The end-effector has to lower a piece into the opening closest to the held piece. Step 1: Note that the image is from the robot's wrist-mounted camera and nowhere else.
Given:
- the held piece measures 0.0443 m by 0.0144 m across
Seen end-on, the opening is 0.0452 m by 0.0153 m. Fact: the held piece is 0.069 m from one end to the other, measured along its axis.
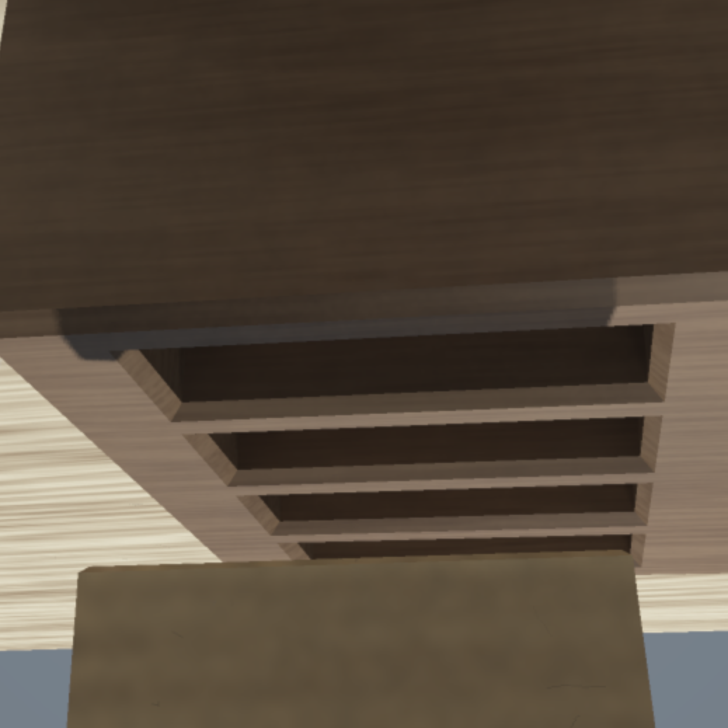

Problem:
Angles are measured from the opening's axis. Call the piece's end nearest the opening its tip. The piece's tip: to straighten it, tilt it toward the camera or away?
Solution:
Toward, by 3°.

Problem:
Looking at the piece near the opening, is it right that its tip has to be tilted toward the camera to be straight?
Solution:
Yes

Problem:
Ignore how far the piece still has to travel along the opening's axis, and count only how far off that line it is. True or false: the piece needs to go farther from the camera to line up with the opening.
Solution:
False

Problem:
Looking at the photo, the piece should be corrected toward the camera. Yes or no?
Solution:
Yes

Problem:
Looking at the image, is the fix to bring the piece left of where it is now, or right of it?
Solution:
The fix is to bring it right.

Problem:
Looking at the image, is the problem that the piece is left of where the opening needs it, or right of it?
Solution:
It's left of it.

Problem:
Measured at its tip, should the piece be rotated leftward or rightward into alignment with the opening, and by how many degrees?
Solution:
Rightward, 3°

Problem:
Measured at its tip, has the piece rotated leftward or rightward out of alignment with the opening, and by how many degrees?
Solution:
Leftward, 3°

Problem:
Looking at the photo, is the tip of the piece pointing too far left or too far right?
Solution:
It's pointing too far left.
